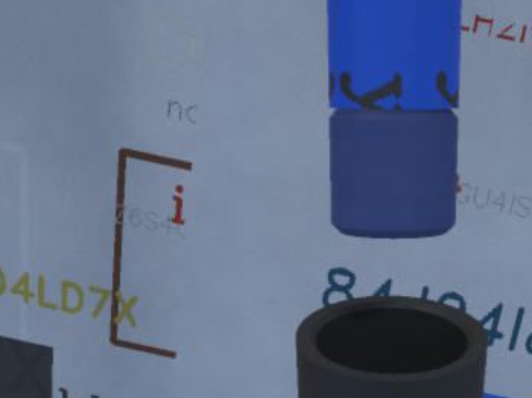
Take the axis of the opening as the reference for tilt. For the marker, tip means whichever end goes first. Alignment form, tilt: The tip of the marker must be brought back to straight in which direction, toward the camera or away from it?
The tip must be brought back 13° away from the camera.
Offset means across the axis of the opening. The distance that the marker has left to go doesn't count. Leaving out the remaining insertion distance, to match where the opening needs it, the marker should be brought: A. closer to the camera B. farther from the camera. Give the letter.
A
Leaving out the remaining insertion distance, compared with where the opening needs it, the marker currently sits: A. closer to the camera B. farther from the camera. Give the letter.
B
